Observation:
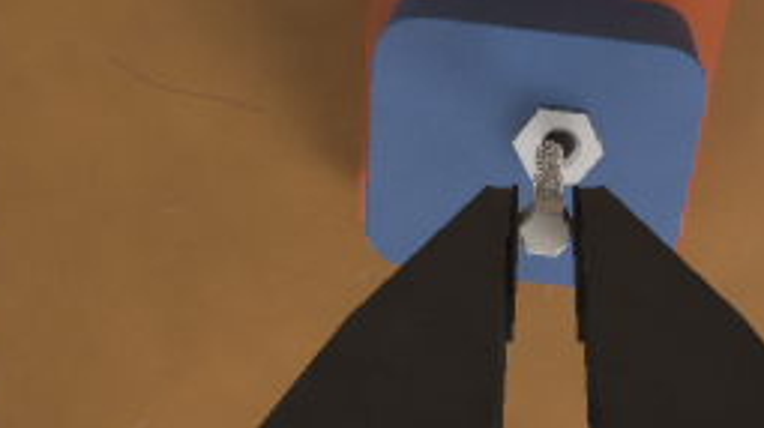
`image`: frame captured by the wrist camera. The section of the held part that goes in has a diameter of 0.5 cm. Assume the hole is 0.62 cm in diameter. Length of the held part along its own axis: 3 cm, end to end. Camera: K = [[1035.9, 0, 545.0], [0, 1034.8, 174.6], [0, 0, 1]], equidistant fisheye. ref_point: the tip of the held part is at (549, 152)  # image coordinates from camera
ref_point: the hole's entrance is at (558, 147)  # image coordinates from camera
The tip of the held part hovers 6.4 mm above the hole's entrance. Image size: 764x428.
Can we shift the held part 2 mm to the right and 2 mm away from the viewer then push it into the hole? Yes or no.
Yes. It's already straight, so go ahead.
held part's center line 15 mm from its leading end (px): (547, 190)
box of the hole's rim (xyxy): [541, 132, 575, 163]
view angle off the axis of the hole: 25.6 deg
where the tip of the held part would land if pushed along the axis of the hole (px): (550, 137)
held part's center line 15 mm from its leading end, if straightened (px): (547, 192)
